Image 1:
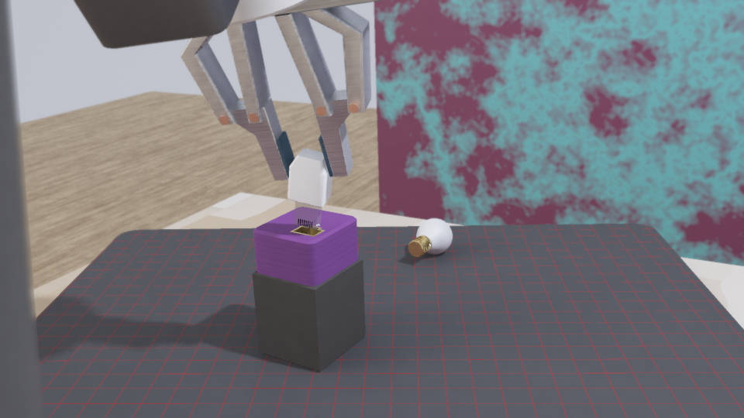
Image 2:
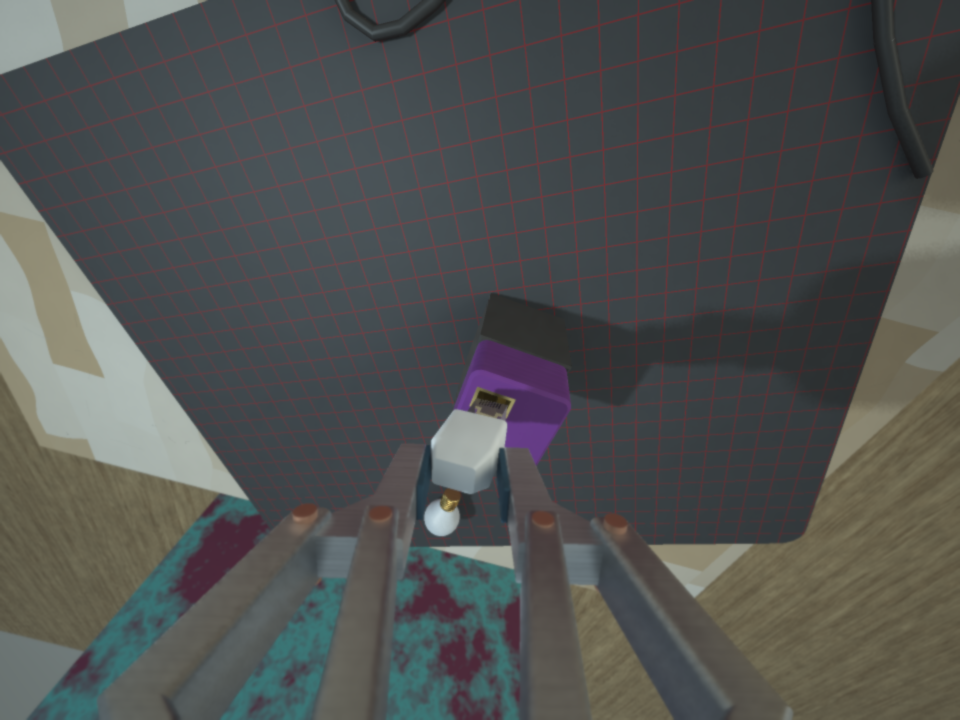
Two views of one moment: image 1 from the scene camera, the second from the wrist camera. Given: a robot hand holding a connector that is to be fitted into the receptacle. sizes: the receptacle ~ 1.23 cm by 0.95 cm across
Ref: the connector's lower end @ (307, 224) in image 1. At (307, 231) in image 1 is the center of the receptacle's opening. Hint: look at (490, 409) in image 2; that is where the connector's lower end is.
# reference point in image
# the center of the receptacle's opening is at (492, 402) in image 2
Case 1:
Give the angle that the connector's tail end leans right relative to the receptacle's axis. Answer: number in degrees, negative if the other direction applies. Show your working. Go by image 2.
Tip at (490, 409)
30 mm back along its center line: (463, 458)
If it were straight, that would be at (481, 473)
The difference has a component of 19.9 px left
At about 3.43 px/mm, that's 19.9 / 3.43 = 5.8 mm
Its tail end leans asin(5.8 / 30) = 11° that way, so its tip points right
=> -11

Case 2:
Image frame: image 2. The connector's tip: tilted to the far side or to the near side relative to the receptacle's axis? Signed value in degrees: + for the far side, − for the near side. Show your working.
Tip at (490, 409)
30 mm back along its center line: (463, 458)
If it were straight, that would be at (481, 473)
The difference has a component of 10.0 px to the near side
At about 2.41 px/mm, that's 10.0 / 2.41 = 4.1 mm
Its tail end leans asin(4.1 / 30) = 8° that way, so its tip points to the far side
=> +8

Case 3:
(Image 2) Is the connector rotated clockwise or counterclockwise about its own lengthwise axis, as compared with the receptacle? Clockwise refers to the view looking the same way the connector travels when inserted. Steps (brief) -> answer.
Across its tip, its midline runs from (475, 405) to (506, 412)
Matched to the receptacle, that would run from (476, 402) to (505, 416)
So it's rolled about 15° counterclockwise
=> counterclockwise
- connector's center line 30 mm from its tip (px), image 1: (311, 170)
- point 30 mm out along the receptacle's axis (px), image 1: (304, 173)
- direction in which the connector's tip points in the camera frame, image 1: [-0.11, 0.85, 0.51]
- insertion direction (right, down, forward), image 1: [0.03, 0.94, 0.33]
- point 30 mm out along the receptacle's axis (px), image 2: (482, 463)
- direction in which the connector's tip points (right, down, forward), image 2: [0.29, -0.36, 0.89]
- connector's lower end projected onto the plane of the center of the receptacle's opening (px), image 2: (491, 402)
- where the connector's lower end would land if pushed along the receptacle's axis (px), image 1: (307, 231)
